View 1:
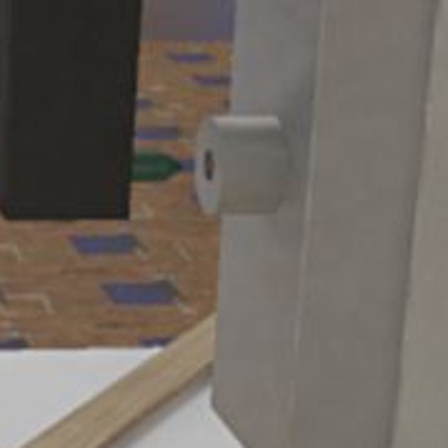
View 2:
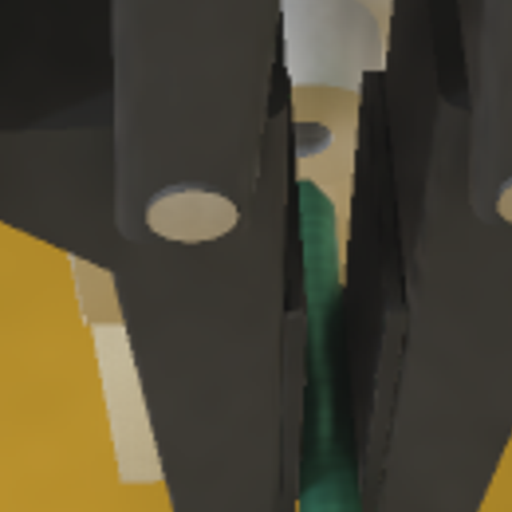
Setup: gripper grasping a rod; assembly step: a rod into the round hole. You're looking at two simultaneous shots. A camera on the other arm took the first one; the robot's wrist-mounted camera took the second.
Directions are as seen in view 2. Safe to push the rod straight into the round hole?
Yes. It's lined up and straight, so push it straight in.
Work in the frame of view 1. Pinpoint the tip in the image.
(181, 166)
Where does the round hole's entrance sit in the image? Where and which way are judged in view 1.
(208, 165)
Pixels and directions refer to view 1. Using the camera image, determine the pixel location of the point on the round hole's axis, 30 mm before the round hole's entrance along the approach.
(11, 166)
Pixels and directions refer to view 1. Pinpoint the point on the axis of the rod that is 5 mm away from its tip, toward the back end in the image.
(148, 167)
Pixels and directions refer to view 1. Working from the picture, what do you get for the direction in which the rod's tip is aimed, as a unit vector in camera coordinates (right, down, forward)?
[0.95, -0.05, 0.32]
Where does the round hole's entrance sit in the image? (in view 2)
(302, 139)
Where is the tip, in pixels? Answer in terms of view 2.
(304, 182)
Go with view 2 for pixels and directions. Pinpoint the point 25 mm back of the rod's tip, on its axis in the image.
(326, 455)
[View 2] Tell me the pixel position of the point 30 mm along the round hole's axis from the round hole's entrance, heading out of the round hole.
(327, 463)
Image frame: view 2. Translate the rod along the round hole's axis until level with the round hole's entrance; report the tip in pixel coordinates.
(301, 140)
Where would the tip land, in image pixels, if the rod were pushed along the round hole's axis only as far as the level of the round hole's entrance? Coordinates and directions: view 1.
(208, 166)
